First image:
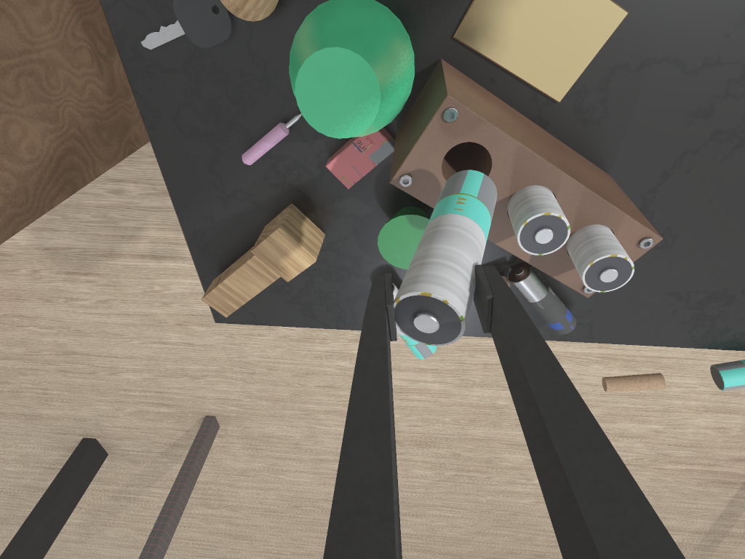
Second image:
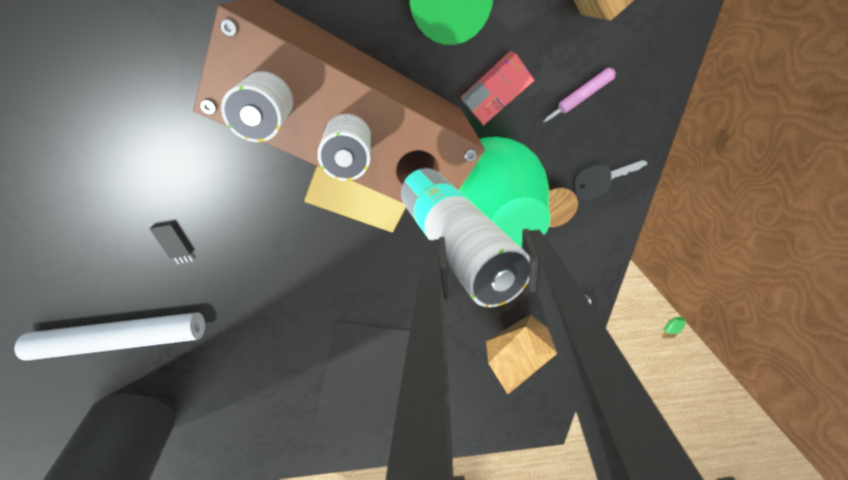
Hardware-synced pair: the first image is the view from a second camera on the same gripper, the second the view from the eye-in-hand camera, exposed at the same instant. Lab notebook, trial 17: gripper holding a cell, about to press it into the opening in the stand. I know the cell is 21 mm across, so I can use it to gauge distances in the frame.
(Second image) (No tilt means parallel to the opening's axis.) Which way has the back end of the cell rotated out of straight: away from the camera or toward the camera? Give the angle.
Toward the camera, 1.9°

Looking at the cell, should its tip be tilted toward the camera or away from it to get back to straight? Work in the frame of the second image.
toward

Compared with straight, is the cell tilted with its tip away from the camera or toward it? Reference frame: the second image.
It's tilted with its tip away from the camera.

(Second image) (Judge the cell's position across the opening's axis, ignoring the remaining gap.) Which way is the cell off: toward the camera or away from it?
Toward the camera, 1.1 mm.

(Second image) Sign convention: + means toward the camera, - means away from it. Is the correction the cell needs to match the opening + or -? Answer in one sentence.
The correction is -.

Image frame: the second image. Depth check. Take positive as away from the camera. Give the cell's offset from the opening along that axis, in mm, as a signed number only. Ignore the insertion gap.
-1.1

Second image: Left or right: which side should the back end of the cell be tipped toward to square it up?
Left

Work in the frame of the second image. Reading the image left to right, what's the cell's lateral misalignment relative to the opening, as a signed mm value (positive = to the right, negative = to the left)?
+0.8 mm

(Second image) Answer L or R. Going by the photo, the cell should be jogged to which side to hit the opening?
L
